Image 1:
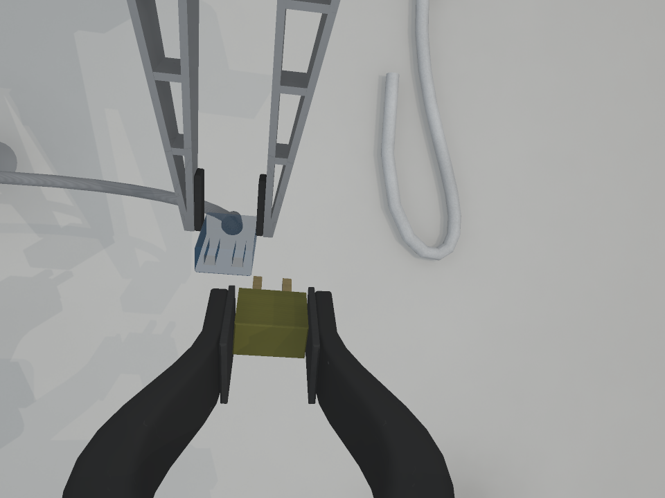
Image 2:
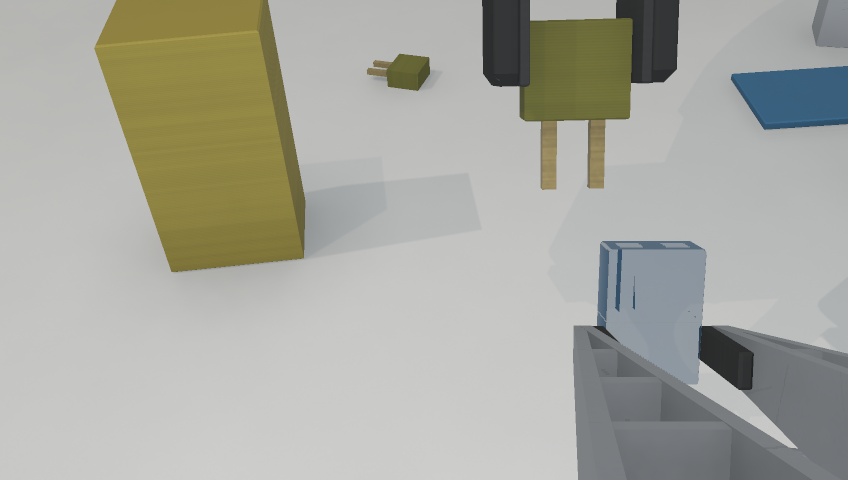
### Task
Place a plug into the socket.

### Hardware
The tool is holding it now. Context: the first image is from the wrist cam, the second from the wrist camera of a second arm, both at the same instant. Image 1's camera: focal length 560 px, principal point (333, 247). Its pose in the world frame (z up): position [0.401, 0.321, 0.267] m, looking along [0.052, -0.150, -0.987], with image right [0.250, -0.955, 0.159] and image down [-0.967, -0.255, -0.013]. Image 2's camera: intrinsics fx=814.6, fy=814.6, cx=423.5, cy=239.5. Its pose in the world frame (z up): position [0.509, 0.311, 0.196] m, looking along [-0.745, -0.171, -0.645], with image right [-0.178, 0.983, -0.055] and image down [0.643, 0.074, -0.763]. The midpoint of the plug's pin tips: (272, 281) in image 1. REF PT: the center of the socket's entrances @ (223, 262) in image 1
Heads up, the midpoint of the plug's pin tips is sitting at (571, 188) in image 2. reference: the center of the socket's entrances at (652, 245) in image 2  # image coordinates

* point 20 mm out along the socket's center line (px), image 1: (214, 301)
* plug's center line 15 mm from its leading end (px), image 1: (271, 311)
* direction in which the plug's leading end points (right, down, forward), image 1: [-0.08, -0.46, 0.88]
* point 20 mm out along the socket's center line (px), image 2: (658, 129)
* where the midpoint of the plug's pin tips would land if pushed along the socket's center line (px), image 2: (570, 246)
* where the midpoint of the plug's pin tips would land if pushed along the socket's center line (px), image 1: (273, 262)
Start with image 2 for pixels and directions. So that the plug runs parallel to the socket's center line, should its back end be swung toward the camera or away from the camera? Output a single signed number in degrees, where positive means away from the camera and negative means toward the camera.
2
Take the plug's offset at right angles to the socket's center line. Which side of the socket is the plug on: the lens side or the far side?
the lens side
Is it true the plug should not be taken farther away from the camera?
No
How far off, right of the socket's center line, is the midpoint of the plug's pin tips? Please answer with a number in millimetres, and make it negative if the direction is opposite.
-13.9
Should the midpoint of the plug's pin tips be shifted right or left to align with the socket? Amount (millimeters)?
right, 13.9 mm
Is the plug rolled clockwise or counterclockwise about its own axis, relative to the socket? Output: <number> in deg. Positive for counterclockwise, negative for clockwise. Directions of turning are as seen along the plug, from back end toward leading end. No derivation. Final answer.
-1
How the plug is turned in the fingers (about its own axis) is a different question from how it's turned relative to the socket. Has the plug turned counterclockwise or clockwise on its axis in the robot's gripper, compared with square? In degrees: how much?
clockwise, 3 deg
